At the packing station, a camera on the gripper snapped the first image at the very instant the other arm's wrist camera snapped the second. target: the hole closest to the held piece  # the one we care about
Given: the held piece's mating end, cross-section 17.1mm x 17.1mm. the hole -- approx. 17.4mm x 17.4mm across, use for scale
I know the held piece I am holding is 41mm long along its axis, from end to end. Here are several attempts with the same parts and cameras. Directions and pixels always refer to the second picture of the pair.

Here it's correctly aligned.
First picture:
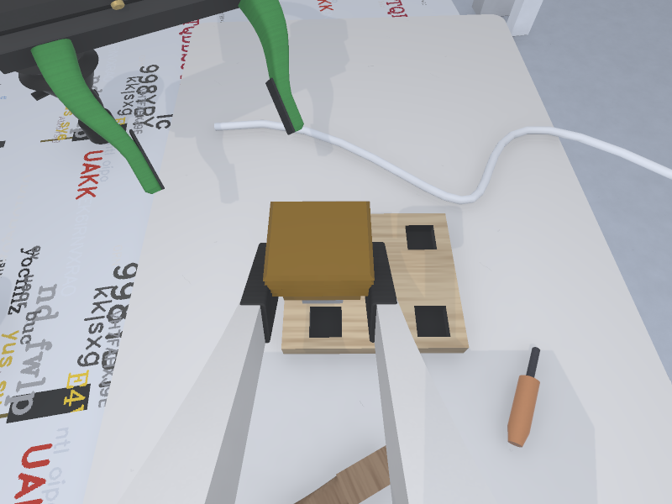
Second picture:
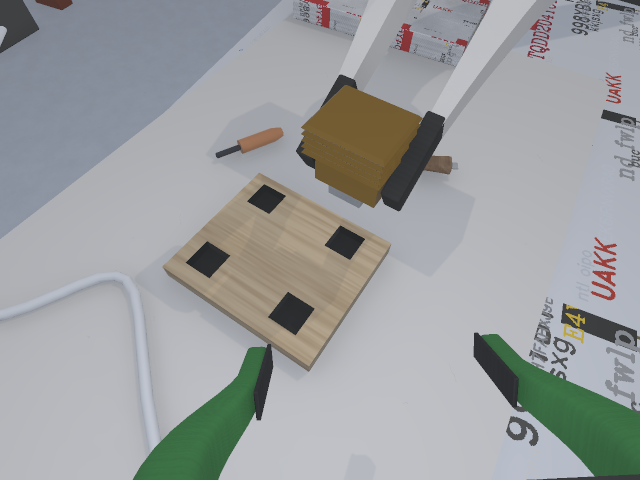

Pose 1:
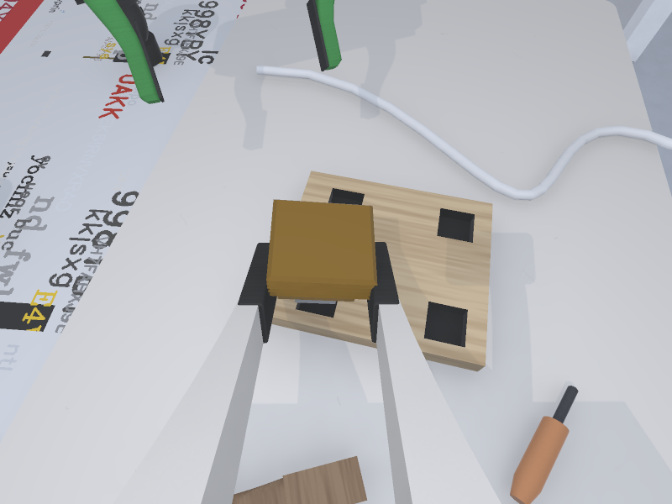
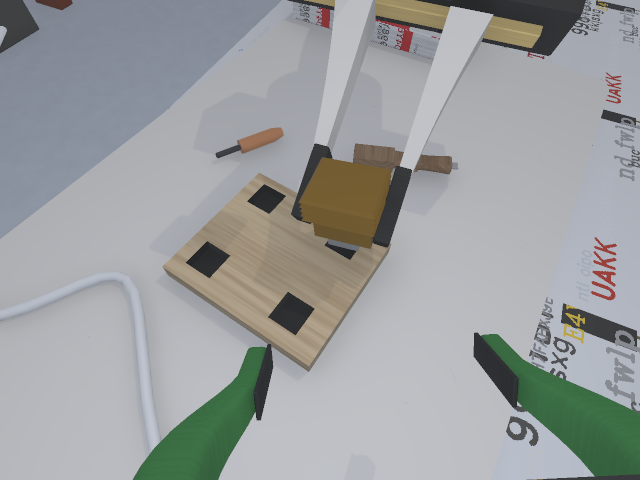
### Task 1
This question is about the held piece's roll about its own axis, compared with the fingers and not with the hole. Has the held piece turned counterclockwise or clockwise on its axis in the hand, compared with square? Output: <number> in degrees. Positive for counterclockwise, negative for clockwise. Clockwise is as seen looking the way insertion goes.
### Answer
0

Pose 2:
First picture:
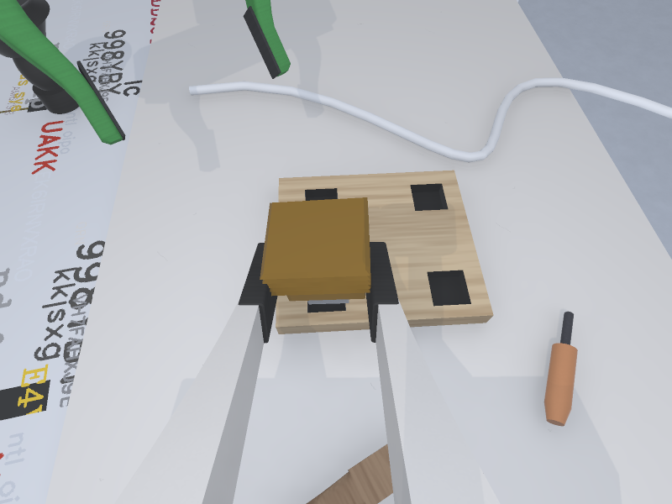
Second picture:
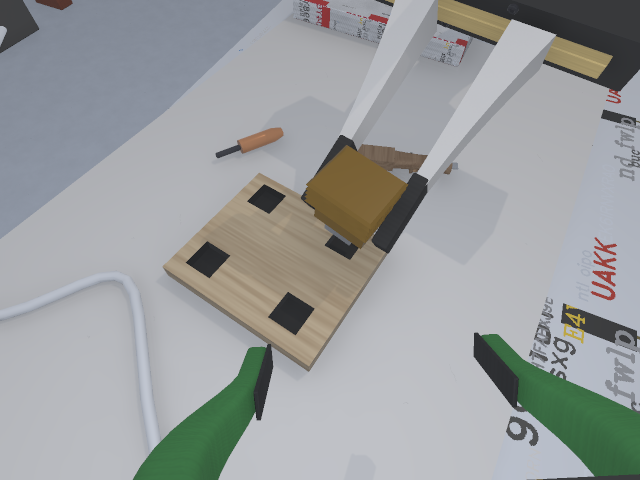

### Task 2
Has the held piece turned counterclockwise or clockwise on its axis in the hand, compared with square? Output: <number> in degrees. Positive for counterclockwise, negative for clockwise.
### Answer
-1

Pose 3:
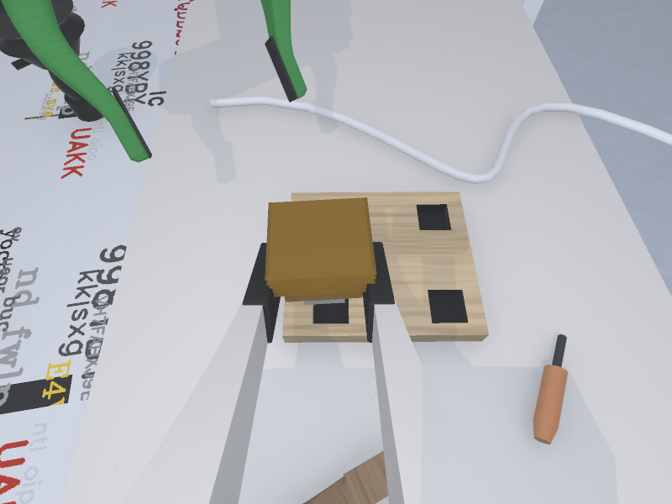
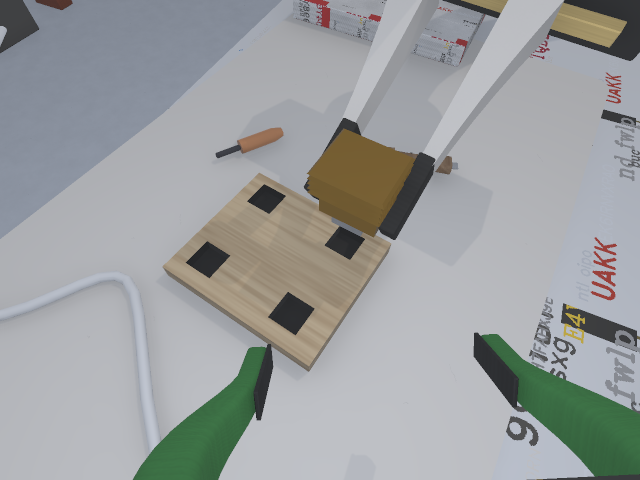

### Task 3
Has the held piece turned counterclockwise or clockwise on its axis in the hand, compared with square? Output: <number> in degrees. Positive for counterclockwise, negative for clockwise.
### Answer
3

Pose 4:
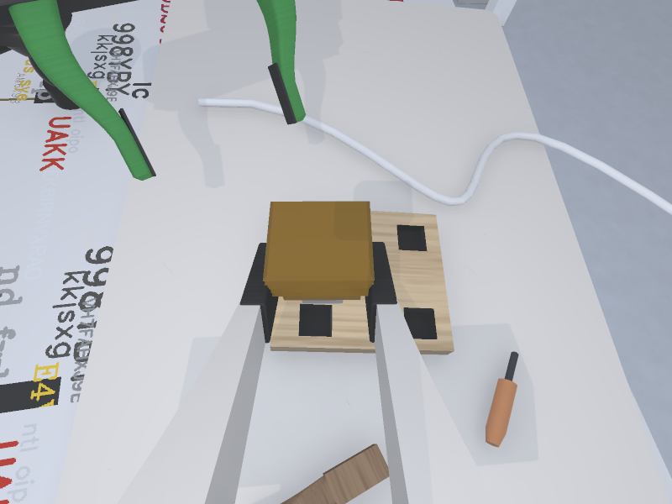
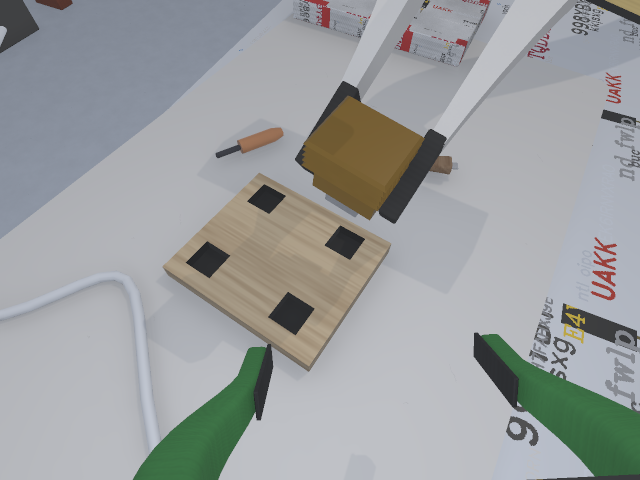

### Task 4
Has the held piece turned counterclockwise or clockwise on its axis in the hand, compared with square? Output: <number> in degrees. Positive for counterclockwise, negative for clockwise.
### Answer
0
